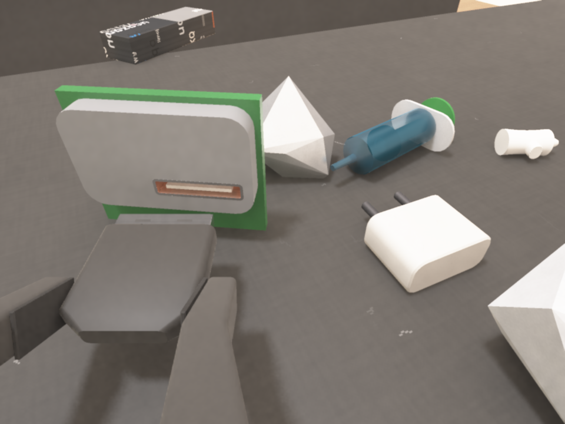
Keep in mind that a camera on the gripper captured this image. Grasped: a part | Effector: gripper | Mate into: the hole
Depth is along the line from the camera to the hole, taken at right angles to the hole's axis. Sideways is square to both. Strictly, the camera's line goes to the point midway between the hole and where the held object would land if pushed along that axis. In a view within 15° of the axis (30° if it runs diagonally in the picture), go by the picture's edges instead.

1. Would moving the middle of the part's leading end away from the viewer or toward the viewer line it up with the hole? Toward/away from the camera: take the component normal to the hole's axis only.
toward
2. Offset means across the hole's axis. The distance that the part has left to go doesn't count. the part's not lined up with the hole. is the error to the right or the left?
to the left
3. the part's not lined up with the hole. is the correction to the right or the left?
to the right
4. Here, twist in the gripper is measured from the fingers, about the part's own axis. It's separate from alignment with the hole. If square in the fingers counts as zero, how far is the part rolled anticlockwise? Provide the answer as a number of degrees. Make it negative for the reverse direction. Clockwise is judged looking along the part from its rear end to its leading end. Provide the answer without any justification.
0.0
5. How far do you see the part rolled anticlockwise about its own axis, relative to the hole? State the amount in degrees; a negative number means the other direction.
0.0
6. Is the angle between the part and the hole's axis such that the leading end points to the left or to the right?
left
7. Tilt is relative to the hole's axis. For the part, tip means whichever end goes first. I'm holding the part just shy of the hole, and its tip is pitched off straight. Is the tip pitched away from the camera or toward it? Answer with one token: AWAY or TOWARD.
AWAY
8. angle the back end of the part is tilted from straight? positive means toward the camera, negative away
+3.6°
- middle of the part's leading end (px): [167, 218]
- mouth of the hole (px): [198, 189]
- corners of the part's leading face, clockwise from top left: [119, 213], [212, 213], [214, 224], [123, 224]
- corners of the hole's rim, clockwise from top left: [154, 181], [239, 186], [240, 198], [158, 192]
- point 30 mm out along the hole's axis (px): [173, 241]
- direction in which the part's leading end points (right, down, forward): [0.00, -0.64, 0.77]
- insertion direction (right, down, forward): [0.11, -0.65, 0.75]
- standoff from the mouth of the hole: 18.2 mm
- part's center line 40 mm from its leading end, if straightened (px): [120, 309]
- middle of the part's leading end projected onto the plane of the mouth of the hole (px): [183, 189]
